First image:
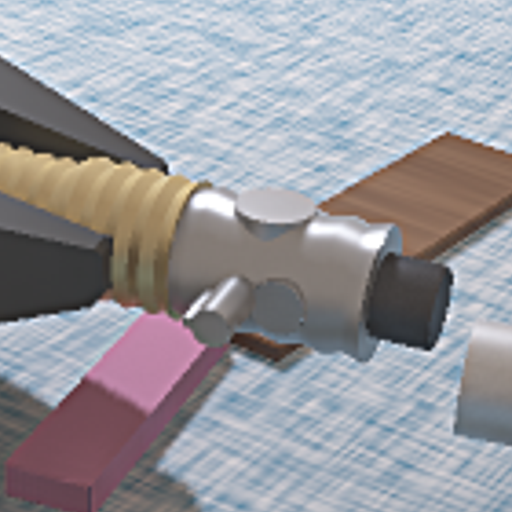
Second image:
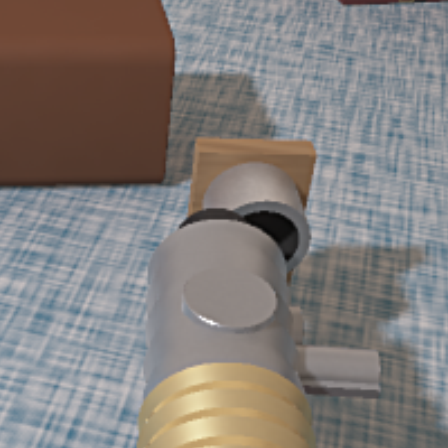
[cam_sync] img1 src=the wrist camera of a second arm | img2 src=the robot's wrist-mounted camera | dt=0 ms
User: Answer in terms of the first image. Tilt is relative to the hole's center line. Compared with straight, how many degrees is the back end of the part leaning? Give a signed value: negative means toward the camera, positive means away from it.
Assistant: +4°
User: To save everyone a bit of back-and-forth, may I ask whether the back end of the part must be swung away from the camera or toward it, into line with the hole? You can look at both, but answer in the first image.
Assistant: Toward
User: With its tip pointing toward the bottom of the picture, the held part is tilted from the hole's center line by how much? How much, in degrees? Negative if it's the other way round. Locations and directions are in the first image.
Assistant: 3
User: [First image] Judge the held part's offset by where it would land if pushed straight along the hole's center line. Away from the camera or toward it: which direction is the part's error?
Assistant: Away from the camera.
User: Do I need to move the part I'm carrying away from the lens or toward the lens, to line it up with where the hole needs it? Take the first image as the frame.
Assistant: I need to move it toward the lens.
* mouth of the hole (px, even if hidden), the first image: (466, 376)
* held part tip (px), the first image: (440, 309)
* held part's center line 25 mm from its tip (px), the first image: (271, 269)
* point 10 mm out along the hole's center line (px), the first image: (394, 362)
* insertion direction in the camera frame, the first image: [0.96, 0.20, -0.18]
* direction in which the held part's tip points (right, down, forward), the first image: [0.94, 0.24, -0.24]
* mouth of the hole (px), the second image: (260, 242)
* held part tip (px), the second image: (214, 239)
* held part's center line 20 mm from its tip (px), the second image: (219, 328)
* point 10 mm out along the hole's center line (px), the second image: (270, 282)
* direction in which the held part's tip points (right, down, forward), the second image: [0.04, -0.62, 0.79]
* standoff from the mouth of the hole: 6 mm
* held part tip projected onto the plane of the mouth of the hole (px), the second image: (210, 217)
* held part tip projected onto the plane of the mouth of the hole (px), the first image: (481, 317)
